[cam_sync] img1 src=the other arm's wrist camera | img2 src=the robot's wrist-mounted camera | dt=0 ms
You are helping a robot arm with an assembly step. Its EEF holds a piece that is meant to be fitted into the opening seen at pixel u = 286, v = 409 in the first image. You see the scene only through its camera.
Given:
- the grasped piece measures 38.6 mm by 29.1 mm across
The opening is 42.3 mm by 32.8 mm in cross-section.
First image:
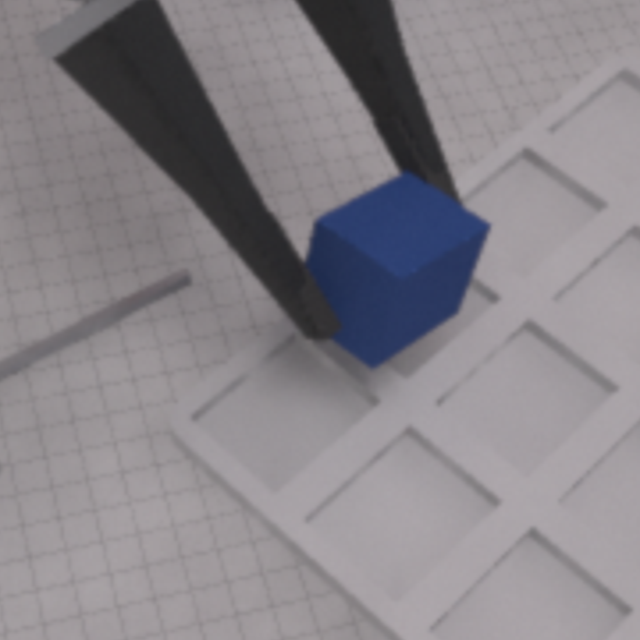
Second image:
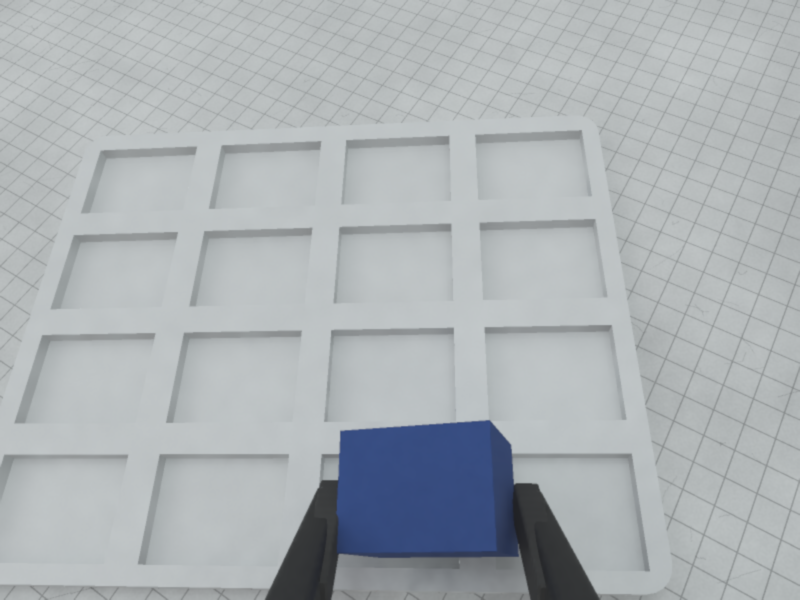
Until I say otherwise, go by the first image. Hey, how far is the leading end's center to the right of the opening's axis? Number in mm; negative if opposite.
19.6

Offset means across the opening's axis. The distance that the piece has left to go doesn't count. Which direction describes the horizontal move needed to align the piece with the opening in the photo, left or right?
Left

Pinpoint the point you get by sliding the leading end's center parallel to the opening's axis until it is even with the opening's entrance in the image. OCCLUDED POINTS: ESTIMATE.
(370, 337)

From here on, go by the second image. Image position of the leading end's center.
(446, 501)

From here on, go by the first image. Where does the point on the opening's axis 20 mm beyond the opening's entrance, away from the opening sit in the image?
(291, 368)

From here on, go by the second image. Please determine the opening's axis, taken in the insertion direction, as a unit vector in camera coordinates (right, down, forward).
[0.08, 0.47, 0.88]

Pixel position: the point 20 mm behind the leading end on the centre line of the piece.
(425, 492)

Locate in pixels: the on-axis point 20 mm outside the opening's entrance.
(577, 495)

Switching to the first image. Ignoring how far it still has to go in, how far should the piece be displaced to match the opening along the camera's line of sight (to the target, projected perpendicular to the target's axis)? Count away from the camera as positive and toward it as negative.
-28.8 mm

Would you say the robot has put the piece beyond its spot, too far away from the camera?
Yes

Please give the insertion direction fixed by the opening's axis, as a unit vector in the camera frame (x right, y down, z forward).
[-0.06, 0.50, 0.86]

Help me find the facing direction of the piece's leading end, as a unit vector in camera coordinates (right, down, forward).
[-0.17, 0.67, 0.72]

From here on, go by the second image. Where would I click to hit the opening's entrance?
(566, 509)

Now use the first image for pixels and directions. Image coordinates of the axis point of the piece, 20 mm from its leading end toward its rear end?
(394, 255)

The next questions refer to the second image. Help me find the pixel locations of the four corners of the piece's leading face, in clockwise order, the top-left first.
(382, 452), (511, 444), (519, 557), (380, 557)

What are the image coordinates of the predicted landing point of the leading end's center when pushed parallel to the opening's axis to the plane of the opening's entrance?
(446, 509)

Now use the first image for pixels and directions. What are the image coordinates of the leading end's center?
(376, 312)

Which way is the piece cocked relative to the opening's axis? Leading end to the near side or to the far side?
near side

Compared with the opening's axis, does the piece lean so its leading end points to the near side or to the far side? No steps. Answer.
near side

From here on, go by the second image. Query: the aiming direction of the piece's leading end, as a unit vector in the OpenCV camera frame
[0.32, 0.39, 0.87]

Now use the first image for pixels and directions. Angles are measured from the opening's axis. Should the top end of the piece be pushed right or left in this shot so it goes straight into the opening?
Left.

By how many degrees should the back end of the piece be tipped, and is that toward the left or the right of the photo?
4°, toward the left.

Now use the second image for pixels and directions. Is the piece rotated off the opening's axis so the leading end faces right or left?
right

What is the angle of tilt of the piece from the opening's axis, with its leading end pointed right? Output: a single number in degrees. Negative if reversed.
14
